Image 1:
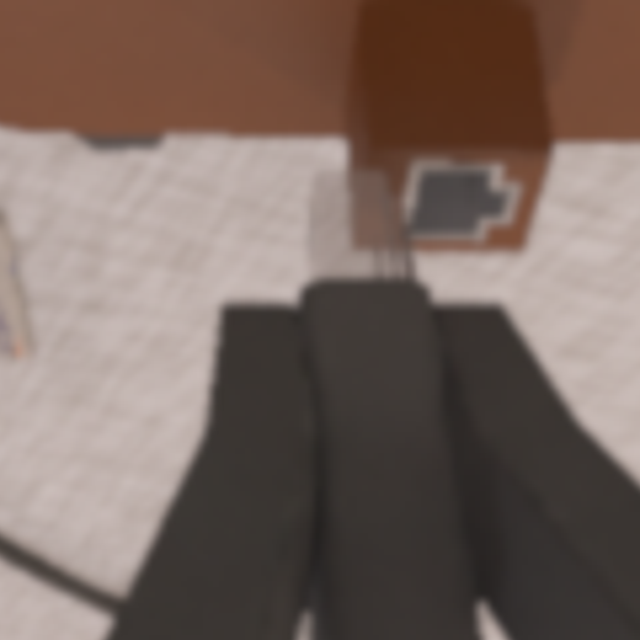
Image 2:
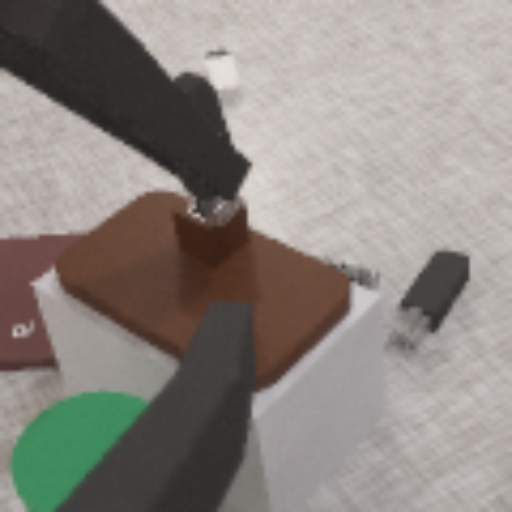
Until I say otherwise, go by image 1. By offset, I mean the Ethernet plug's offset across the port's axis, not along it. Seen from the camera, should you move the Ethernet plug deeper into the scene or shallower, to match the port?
Deeper

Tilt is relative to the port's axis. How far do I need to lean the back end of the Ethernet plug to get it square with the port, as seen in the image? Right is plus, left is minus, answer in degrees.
-3°

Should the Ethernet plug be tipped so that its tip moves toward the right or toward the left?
Its tip should move toward the right.

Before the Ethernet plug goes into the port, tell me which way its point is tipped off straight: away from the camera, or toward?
Away

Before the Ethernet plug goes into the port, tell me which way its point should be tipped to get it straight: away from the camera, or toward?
Toward

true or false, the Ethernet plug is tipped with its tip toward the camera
false

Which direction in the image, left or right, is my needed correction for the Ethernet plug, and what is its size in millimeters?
Right, 10.0 mm

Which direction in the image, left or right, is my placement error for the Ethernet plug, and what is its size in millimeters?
Left, 10.0 mm

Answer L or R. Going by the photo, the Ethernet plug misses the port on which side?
L
